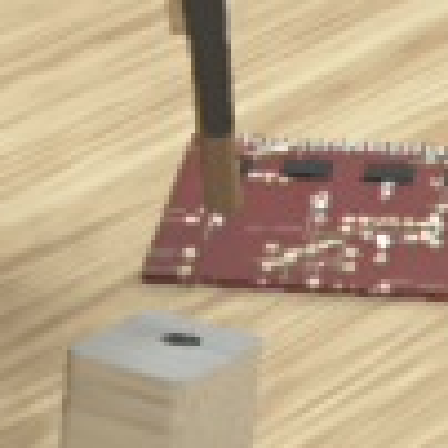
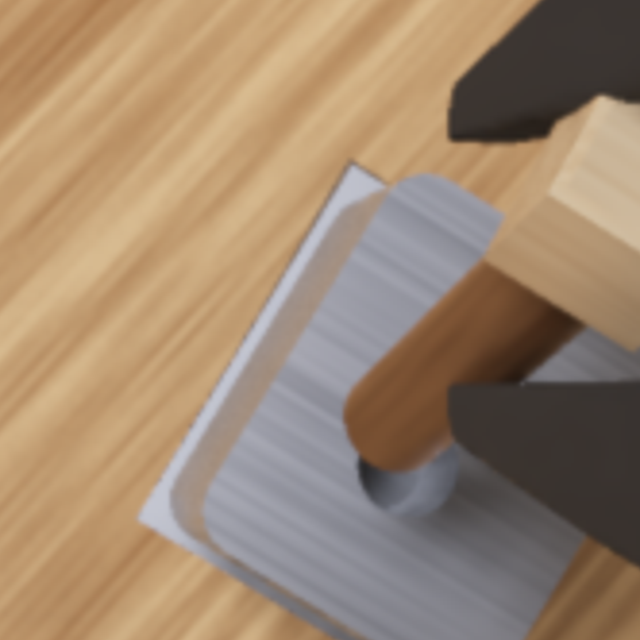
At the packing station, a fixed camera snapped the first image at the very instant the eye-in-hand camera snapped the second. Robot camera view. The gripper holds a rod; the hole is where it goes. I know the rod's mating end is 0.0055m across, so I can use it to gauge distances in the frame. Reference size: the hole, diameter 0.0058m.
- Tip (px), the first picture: [222, 204]
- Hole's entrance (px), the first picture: [181, 340]
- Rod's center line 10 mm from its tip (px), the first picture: [216, 142]
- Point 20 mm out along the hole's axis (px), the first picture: [192, 203]
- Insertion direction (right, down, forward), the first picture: [-0.07, 0.97, 0.22]
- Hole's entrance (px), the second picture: [408, 465]
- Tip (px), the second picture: [395, 419]
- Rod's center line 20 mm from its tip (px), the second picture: [529, 296]
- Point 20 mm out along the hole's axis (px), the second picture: [469, 472]
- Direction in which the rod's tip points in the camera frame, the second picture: [-0.29, 0.28, 0.92]
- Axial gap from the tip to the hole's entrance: 21 mm
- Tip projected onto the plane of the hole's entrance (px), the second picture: [339, 418]
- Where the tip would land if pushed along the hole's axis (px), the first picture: [209, 348]

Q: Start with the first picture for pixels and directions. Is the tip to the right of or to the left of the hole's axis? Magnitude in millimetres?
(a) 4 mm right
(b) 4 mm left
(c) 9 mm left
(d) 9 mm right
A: a

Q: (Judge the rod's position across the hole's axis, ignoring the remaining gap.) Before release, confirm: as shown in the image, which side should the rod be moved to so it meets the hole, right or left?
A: Left

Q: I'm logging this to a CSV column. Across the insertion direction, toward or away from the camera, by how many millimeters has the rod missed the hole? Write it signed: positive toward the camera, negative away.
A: 2

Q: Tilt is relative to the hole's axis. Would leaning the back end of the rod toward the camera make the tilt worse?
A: Yes

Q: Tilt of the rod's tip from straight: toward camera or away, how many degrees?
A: Away, 17°

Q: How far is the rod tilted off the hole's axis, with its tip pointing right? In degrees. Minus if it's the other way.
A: 8

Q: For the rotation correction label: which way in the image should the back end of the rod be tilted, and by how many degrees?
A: Right, 8°

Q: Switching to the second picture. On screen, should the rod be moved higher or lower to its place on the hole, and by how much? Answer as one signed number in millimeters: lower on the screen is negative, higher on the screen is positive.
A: -3 mm

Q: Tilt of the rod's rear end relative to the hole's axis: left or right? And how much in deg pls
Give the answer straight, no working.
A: 9° right

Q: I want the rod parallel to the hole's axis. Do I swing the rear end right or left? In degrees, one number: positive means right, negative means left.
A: -9
